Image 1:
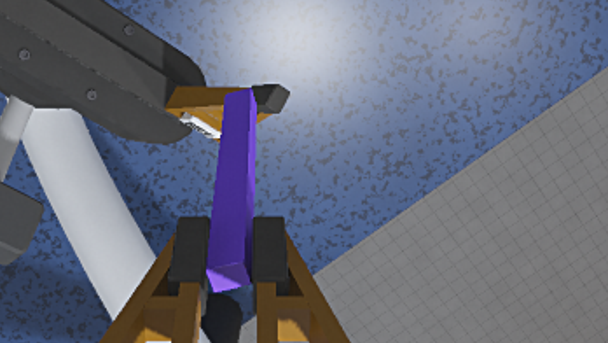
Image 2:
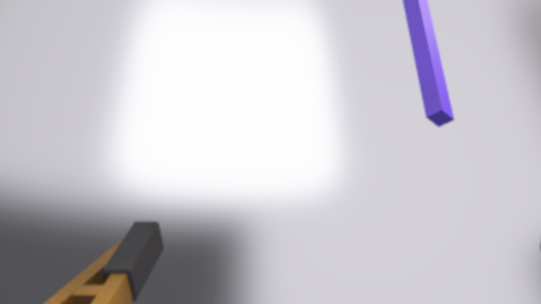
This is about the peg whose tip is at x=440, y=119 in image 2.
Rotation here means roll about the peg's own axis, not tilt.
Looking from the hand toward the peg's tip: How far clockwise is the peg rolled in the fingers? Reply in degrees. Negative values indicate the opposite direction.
-16
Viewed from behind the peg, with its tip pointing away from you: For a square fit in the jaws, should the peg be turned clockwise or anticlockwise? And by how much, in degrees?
16 deg clockwise
